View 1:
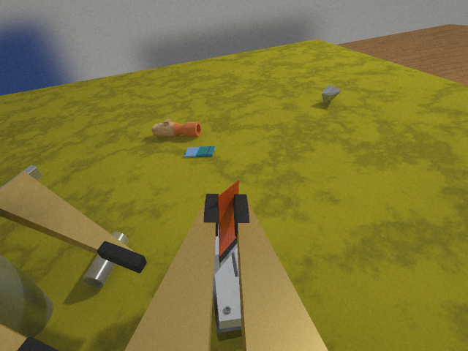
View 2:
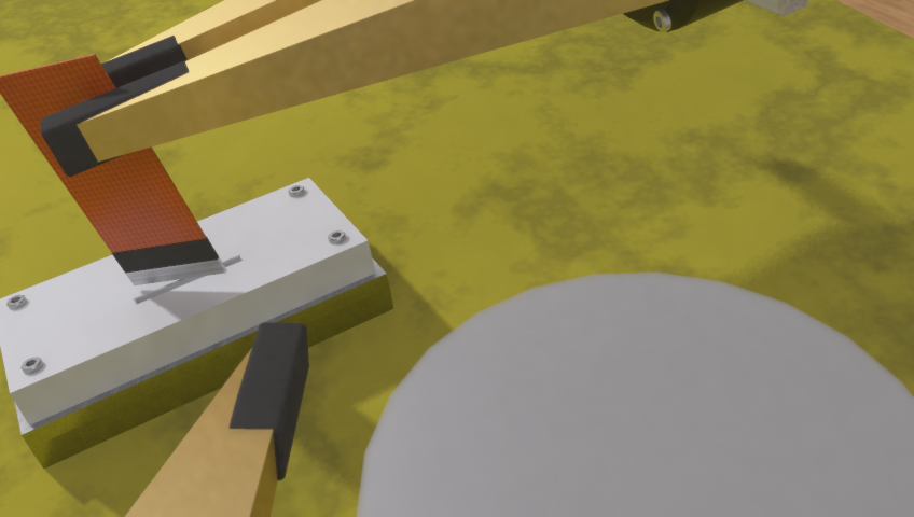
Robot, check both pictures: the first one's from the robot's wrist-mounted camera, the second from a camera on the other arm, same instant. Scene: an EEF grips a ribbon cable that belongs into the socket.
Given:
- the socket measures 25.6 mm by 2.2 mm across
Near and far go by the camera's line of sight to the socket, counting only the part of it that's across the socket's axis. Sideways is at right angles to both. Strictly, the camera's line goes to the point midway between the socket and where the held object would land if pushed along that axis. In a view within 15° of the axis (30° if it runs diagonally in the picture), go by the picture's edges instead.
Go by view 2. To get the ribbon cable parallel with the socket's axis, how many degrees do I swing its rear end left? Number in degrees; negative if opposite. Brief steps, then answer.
Tip at (179, 278)
50 mm back along its center line: (57, 90)
If it were straight, that would be at (96, 76)
The difference has a component of 41.9 px left
At about 5.4 px/mm, that's 41.9 / 5.4 = 7.8 mm
Its rear end leans asin(7.8 / 50) = 9° that way, so its tip points right
Answer: -9
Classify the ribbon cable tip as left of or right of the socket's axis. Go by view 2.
left
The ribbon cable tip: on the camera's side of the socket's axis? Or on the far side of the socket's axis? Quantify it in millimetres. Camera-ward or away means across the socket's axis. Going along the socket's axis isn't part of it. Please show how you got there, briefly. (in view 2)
View 2: tip at (179, 278), socket at (189, 279)
View 1: tip at (229, 255), socket at (233, 260)
Let g be the gap along the axis, d the offset away from view 2's camera, and s the offset to the right in view 2
s ≈ -1.9 mm
In view 2 it looks 1.0 mm out along the axis: 0.85 g + 0.53 d = 1.0
In view 1 it looks -3.4 mm across the axis (right is positive): 0.99 d + 0.11 s = -3.4
Solving: g = 3.2 mm, d = -3.2 mm
Answer: camera's side, 3.2 mm
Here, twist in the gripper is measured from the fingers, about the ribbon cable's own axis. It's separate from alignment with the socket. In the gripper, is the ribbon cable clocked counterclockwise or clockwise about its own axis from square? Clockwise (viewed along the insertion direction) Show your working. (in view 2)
Across its tip, its midline runs from (135, 284) to (226, 271)
Square in the fingers, that would run from (130, 302) to (228, 254)
So it's rolled about 32° clockwise
Answer: clockwise
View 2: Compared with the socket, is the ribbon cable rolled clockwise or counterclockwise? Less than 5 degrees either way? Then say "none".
clockwise
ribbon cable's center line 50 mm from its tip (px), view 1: (229, 195)
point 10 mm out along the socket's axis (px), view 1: (234, 251)
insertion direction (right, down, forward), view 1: [-0.01, 0.82, 0.58]
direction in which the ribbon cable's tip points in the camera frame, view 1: [0.00, 0.90, 0.44]
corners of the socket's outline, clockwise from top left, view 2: (134, 298), (239, 255), (242, 259), (136, 303)
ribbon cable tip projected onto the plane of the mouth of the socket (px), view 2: (184, 288)
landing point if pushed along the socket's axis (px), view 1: (229, 258)
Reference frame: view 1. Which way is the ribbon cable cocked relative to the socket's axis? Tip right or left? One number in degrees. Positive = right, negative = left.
0
